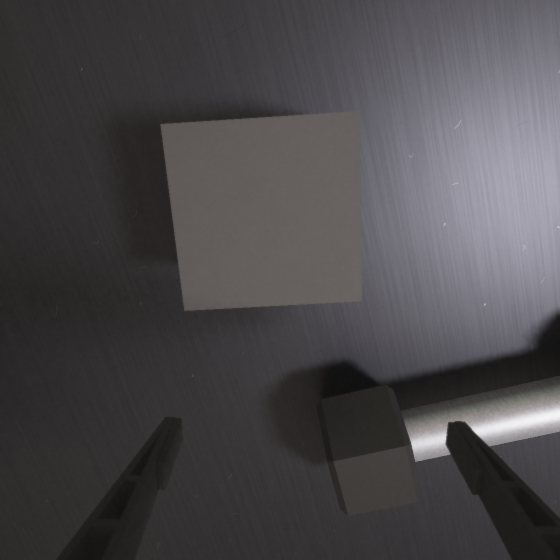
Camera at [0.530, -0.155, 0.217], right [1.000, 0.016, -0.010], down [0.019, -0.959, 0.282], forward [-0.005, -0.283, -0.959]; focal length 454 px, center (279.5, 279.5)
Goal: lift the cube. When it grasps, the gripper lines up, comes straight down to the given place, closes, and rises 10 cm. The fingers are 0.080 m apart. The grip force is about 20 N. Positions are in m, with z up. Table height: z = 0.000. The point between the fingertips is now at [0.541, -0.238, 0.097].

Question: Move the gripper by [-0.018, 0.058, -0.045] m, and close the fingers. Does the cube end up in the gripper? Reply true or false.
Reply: true

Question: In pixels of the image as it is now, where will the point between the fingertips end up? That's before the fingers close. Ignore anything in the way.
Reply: [261, 216]

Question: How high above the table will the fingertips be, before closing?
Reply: 0.052 m

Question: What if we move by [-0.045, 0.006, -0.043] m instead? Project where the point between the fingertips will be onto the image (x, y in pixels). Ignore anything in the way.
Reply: [192, 349]

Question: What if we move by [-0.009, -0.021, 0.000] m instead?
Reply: [284, 487]
